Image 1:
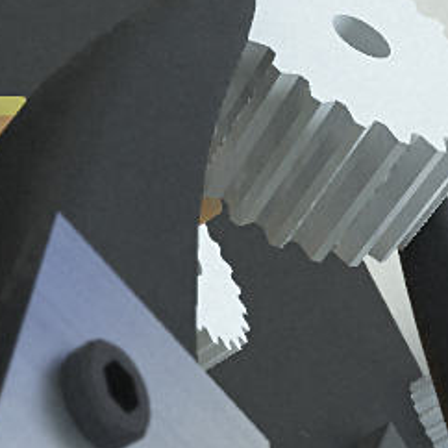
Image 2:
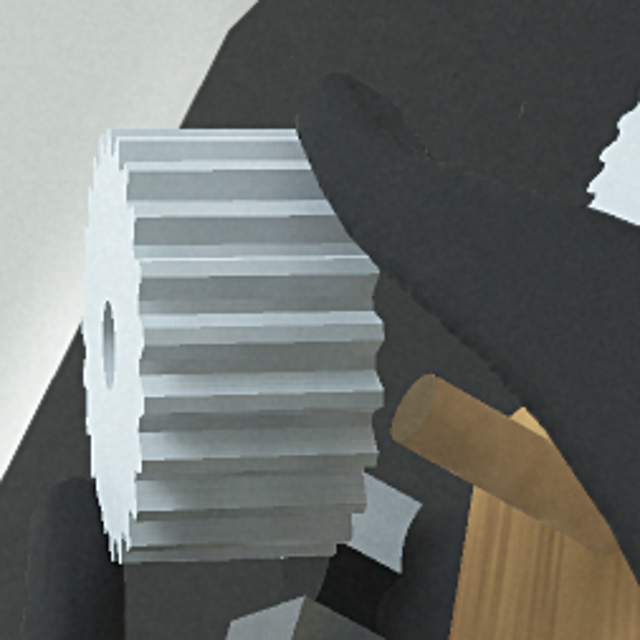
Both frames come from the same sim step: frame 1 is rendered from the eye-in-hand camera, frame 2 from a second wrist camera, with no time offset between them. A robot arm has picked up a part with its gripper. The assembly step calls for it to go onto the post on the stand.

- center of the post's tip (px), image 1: x=206, y=188
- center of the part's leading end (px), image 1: x=286, y=148
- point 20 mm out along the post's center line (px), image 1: x=318, y=115
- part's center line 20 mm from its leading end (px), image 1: x=356, y=43
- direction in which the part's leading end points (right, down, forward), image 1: [-0.46, 0.75, 0.48]
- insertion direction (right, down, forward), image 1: [-0.82, 0.55, 0.17]
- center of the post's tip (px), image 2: x=413, y=407
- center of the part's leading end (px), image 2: x=313, y=341
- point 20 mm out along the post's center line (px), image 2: x=253, y=317
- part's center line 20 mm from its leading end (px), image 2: x=122, y=345
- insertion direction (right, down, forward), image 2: [0.86, 0.48, 0.14]
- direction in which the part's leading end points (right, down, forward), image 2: [0.99, -0.02, 0.13]
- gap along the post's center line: 13.5 mm
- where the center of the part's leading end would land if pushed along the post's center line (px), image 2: x=421, y=402
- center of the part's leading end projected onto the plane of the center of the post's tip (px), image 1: x=211, y=197

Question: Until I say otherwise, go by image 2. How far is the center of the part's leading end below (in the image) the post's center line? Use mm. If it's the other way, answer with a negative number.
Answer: -0.9

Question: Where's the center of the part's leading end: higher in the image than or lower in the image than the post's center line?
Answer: higher

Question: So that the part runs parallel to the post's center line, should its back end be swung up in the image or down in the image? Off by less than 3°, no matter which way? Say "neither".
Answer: up

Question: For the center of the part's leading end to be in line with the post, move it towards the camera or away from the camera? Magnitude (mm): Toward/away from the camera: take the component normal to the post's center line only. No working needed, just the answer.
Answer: away, 1.1 mm

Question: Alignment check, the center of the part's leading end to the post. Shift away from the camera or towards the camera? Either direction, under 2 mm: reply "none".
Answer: none

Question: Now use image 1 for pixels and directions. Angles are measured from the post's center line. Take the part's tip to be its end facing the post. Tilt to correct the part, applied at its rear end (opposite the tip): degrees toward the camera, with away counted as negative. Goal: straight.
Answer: -23°

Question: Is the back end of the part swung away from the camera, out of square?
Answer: No
